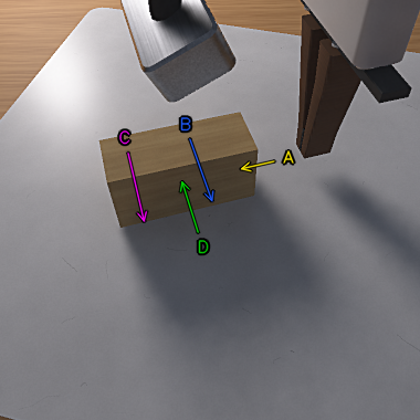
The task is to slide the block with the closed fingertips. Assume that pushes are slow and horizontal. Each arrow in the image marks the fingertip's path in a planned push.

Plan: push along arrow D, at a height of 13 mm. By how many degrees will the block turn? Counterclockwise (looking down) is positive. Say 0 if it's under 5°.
0
